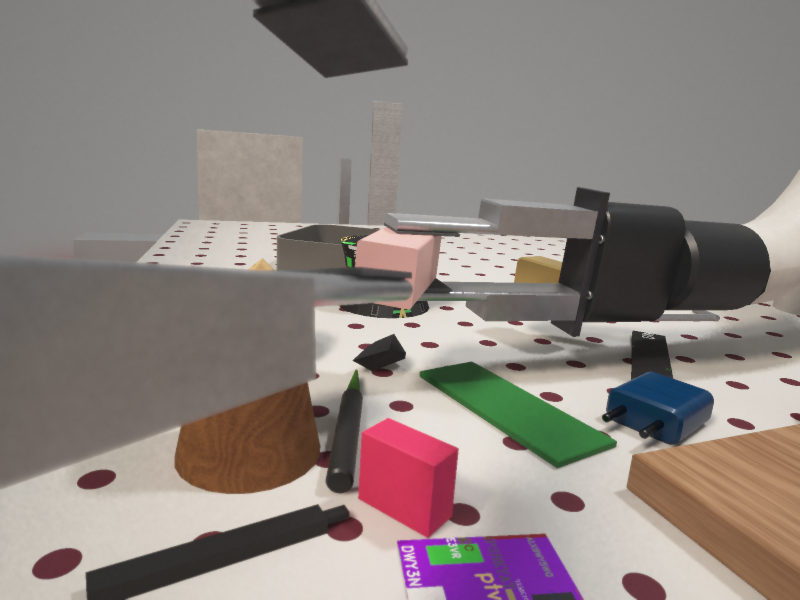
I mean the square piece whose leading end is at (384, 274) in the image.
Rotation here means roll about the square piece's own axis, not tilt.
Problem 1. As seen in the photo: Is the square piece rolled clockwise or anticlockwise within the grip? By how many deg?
0°
